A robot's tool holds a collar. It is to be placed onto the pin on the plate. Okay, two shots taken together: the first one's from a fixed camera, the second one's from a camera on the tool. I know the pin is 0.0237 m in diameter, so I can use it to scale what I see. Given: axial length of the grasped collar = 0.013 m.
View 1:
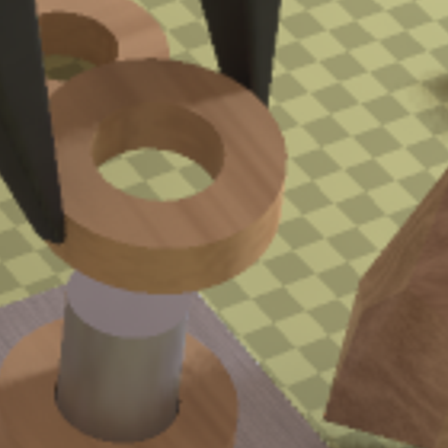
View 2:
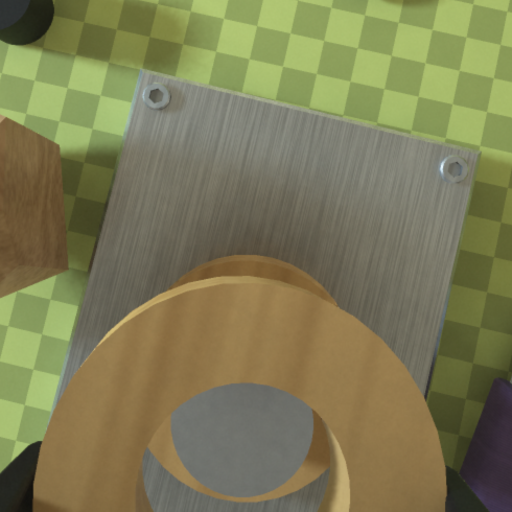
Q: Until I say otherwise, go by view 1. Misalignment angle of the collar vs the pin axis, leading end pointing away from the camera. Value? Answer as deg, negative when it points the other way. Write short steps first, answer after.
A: Leading end at (153, 197)
10 mm back along its center line: (156, 161)
If it were straight, that would be at (158, 157)
The difference has a component of 3.8 px toward the camera
At about 3.58 px/mm, that's 3.8 / 3.58 = 1.1 mm
Its back end leans asin(1.1 / 10) = 6° that way, so its leading end points away from the camera
So: 6

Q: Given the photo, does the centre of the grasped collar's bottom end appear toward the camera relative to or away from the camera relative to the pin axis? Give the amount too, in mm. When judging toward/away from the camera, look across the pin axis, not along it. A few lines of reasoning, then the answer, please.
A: View 1: leading end at (153, 197), pin at (128, 294)
View 2: leading end at (236, 460), pin at (241, 423)
Let g be the gap along the axis, d the offset away from view 1's camera, and s the offset to the right in view 1
s ≈ 2.7 mm
In view 1 it looks 18.2 mm out along the axis: 0.73 g + 0.68 d = 18.2
In view 2 it looks -0.3 mm across the axis (right is positive): -0.71 d - 0.71 s = -0.3
Solving: g = 27.1 mm, d = -2.3 mm
So: Toward, 2.3 mm

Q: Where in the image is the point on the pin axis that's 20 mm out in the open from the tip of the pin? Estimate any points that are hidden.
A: (136, 216)

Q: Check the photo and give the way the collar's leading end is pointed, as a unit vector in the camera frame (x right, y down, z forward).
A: [0.01, 0.76, 0.65]

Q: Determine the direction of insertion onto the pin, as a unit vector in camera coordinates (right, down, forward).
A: [-0.02, 0.82, 0.57]

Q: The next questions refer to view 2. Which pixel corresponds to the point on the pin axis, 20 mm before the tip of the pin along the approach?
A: (238, 468)

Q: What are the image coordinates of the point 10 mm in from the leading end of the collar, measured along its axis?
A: (241, 486)

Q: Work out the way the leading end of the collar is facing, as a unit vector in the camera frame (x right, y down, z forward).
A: [-0.07, 0.15, 0.99]

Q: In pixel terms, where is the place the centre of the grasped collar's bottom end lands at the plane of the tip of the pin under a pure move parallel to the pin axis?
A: (242, 400)

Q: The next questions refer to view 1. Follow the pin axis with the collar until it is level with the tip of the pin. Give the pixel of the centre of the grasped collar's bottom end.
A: (141, 304)
